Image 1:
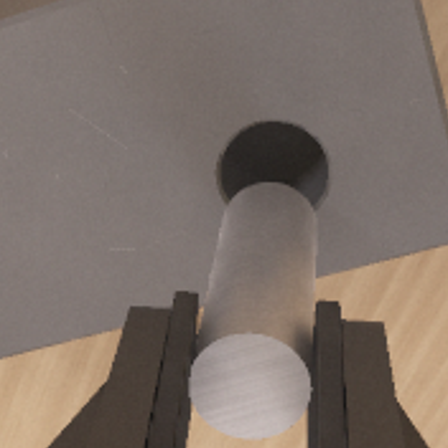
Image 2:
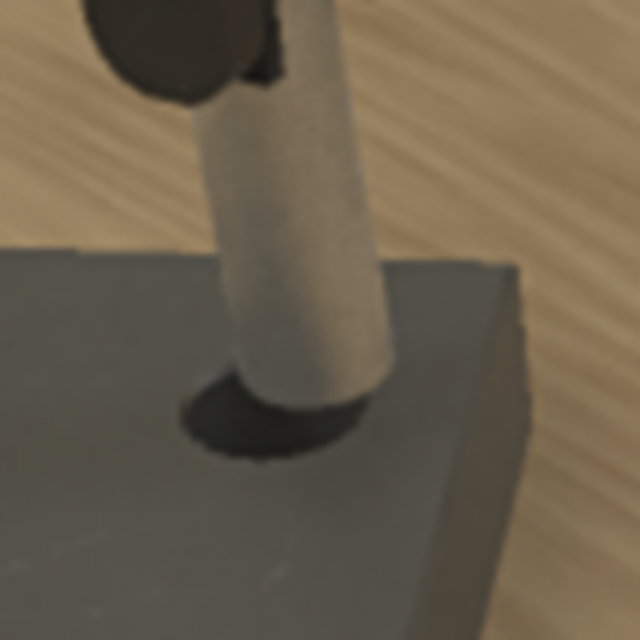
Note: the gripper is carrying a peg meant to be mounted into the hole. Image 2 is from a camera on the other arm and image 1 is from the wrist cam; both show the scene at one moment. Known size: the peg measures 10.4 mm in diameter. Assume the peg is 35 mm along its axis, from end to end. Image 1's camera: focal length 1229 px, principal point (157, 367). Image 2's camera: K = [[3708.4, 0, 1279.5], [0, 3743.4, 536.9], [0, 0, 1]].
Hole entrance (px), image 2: (273, 405)
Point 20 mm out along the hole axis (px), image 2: (238, 159)
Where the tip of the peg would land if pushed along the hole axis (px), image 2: (325, 419)
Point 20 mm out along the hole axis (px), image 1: (267, 252)
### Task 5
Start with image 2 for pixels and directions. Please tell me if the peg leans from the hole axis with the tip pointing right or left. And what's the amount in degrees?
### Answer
2° right
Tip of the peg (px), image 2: (318, 363)
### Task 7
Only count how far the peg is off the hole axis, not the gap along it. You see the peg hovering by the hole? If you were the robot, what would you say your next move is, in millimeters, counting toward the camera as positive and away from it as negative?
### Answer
-2.5 mm
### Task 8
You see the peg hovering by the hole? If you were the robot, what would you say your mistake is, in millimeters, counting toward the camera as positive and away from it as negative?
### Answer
+2.5 mm
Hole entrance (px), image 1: (273, 174)
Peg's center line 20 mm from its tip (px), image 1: (259, 307)
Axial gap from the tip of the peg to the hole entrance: 4.8 mm
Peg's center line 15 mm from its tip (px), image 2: (284, 177)
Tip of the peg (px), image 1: (269, 226)
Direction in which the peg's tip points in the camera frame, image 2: [-0.01, 0.79, 0.61]
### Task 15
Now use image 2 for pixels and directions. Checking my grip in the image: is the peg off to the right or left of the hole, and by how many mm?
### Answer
Right, 3.3 mm
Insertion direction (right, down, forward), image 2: [-0.05, 0.79, 0.61]
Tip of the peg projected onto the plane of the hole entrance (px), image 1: (270, 209)
